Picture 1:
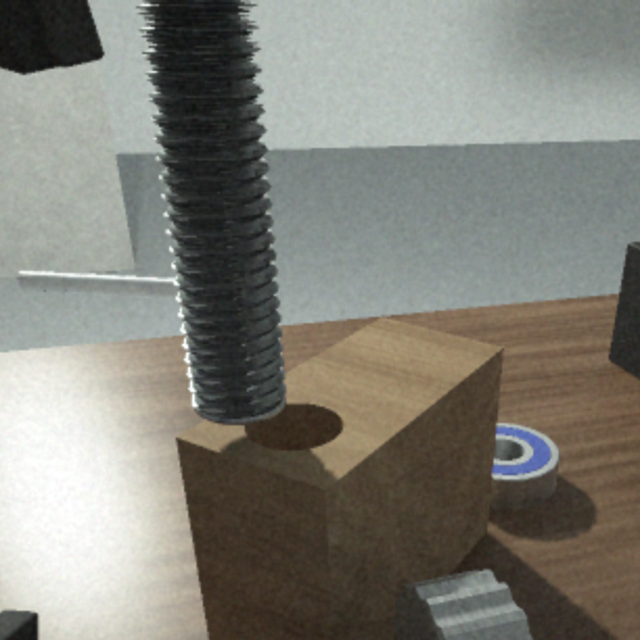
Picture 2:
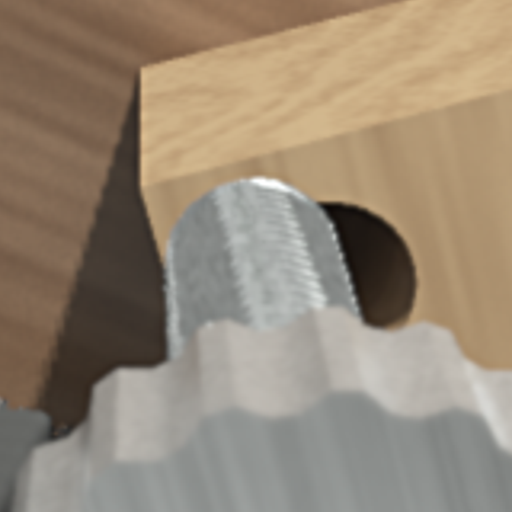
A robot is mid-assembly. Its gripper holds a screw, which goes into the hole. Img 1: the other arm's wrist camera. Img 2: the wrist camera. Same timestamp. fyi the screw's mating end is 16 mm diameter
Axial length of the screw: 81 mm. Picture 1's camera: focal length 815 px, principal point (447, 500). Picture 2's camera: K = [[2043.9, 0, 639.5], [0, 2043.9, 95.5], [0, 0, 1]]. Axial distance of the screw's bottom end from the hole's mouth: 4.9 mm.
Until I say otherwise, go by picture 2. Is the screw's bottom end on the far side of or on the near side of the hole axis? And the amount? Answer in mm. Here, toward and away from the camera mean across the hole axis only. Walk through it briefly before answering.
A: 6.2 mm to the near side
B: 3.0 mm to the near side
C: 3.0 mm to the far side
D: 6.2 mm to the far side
Picture 2: tip at (251, 258), hole at (327, 287)
Picture 1: tip at (240, 405), hole at (294, 425)
Let g be the gap along the axis, d the offset away from picture 2's camera, and s the offset to the right in picture 2
s ≈ -6.2 mm
In picture 2 it looks -4.5 mm out along the axis: 0.33 g + 0.94 d + 0.04 s = -4.5
In picture 1 it looks 4.0 mm out along the axis: 0.88 g - 0.32 d + 0.36 s = 4.0
Solving: g = 4.8 mm, d = -6.2 mm
=> A
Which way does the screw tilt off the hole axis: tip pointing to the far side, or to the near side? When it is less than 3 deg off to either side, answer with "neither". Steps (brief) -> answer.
Tip at (251, 258)
50 mm back along its center line: (287, 483)
If it were straight, that would be at (289, 482)
The difference has a component of 0.1 px to the far side
At about 13.36 px/mm, that's 0.1 / 13.36 = 0.0 mm
Its tail end leans asin(0.0 / 50) = 0° that way
=> neither
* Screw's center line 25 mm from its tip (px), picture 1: (224, 260)
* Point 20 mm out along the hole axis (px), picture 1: (287, 318)
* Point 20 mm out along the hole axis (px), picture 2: (347, 362)
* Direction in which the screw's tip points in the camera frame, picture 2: [-0.23, -0.24, 0.94]
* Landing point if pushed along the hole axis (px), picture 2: (248, 242)
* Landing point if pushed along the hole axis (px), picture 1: (243, 429)
